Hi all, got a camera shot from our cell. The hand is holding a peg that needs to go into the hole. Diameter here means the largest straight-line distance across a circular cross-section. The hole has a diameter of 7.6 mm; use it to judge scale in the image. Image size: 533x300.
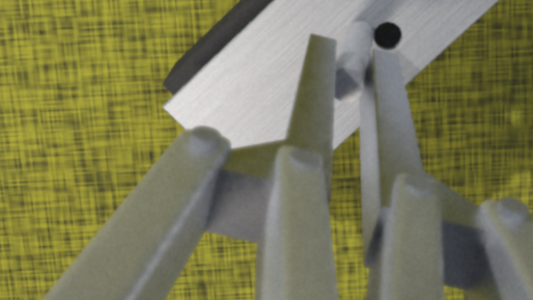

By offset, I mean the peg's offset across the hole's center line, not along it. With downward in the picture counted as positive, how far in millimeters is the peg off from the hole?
-0.9 mm
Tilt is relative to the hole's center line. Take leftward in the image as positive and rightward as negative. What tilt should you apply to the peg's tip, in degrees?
6°
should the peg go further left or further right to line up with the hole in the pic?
further right
